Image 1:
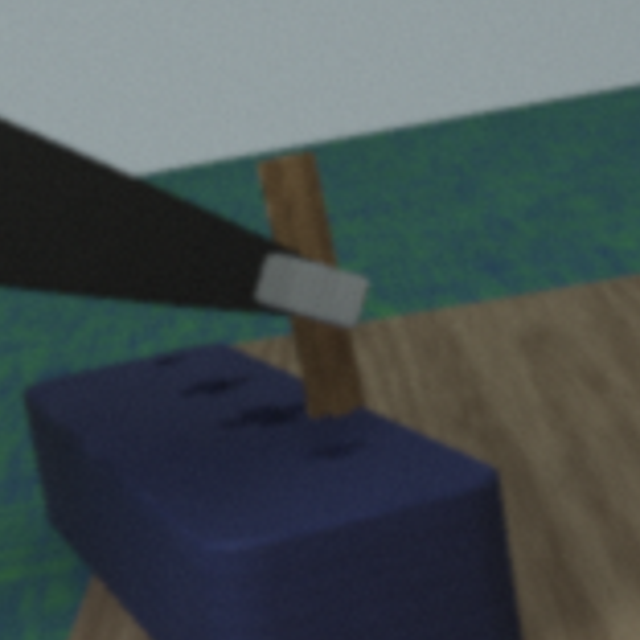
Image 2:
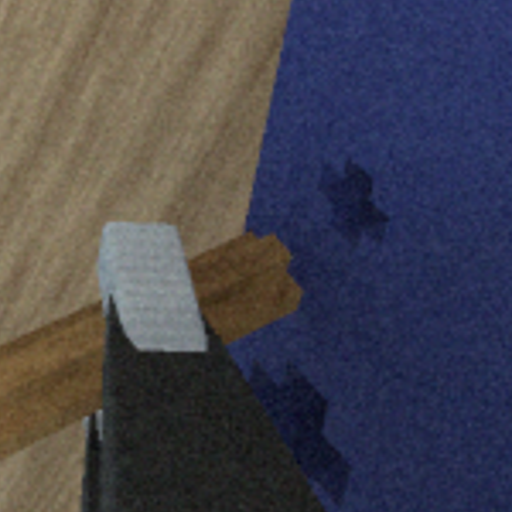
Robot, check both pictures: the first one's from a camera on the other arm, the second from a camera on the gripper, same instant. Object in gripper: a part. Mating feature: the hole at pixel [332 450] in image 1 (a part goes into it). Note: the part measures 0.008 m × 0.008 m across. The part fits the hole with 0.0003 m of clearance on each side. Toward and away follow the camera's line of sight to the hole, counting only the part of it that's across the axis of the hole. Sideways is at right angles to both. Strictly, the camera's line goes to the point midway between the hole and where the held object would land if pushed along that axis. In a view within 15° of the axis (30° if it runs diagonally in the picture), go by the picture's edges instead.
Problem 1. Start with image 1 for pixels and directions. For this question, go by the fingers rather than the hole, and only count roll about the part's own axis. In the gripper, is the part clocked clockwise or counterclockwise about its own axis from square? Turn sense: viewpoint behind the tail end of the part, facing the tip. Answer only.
clockwise
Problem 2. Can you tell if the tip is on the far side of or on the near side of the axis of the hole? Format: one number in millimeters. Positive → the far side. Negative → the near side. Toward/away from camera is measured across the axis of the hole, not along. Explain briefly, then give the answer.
Image 1: tip at (337, 411), hole at (332, 450)
Image 2: tip at (273, 269), hole at (351, 202)
Let g be the gap along the axis, d the offset away from image 1's camera, and s the offset to the right in image 1
s ≈ 1.6 mm
In image 1 it looks 5.5 mm out along the axis: 0.97 g + 0.24 d = 5.5
In image 2 it looks 10.2 mm out along the axis: 0.77 g + 0.6 d + 0.22 s = 10.2
Solving: g = 2.4 mm, d = 13.4 mm
Final answer: 13.4
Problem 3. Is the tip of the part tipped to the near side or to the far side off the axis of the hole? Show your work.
If it were straight, the part would be seen about 77° from end-on
It's seen about 80° from end-on
Its tail end leans 80 - 77 = 3° to the far side, so its tip points to the near side
Final answer: near side
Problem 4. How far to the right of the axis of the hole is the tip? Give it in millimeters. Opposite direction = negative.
1.6
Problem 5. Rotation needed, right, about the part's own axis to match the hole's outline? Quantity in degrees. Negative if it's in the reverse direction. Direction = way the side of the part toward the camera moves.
8
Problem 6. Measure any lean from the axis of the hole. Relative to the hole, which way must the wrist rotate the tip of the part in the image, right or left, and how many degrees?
Left, 2 degrees
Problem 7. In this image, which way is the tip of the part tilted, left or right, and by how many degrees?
Right, 2 degrees
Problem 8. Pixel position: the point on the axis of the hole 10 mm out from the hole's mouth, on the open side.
(320, 380)
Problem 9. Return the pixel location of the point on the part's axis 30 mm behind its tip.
(295, 207)
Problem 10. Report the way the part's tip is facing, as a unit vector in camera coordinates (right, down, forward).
[0.21, 0.97, 0.09]
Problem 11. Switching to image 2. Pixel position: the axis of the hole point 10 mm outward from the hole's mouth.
(274, 233)
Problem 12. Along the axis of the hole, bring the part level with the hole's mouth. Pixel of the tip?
(290, 262)
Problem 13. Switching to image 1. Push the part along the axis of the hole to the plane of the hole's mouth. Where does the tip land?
(340, 427)
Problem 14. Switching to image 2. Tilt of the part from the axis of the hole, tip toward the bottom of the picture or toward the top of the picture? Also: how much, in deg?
up, 2 degrees
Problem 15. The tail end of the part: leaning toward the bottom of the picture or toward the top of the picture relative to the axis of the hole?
down
